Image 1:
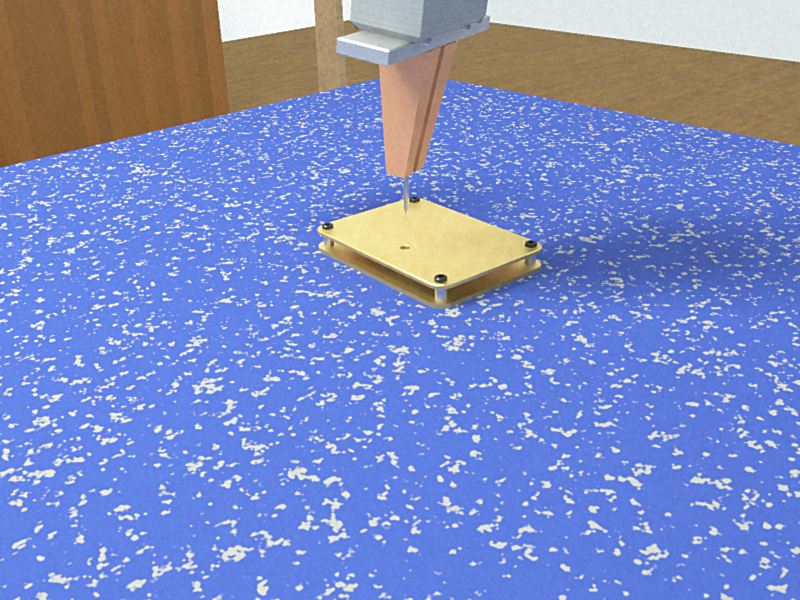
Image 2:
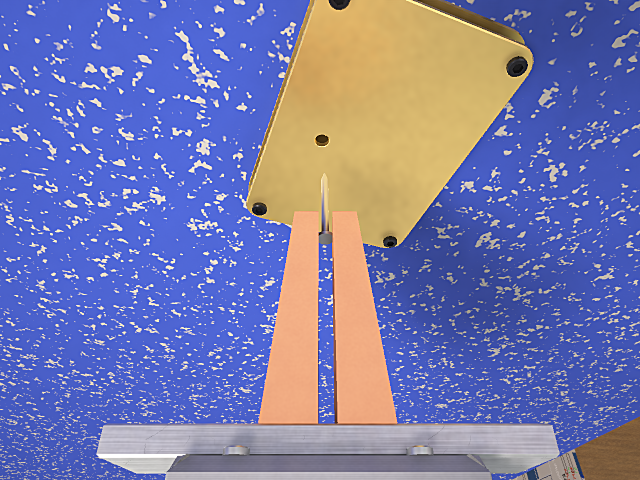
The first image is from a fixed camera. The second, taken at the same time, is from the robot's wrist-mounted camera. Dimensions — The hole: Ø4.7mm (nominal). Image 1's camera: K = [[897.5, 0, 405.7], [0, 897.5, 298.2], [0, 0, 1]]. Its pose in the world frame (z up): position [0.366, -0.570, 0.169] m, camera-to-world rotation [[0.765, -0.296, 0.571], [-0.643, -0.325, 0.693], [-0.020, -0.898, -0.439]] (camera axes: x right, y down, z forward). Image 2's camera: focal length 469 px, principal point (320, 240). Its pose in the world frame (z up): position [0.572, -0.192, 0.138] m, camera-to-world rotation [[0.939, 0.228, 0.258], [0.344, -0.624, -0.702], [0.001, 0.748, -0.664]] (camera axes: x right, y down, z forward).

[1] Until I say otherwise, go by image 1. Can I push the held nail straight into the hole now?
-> Yes. It's lined up and straight, so guide it straight in.
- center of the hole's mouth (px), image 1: (404, 247)
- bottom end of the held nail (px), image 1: (405, 214)
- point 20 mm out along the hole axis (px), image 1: (404, 205)
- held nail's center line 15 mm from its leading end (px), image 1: (406, 182)
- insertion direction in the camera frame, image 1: [0.02, 0.90, 0.44]
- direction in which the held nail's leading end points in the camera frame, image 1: [-0.01, 0.89, 0.45]
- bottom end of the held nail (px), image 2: (324, 172)
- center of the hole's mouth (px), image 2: (322, 140)
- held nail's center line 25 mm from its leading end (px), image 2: (325, 234)
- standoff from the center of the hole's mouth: 15.6 mm
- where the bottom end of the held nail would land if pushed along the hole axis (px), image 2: (324, 142)
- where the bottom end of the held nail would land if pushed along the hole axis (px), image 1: (406, 247)
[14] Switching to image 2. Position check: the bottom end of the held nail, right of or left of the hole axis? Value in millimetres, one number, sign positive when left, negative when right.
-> -0.7
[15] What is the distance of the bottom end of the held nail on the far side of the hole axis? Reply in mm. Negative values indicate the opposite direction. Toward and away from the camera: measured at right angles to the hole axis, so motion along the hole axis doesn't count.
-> +0.5
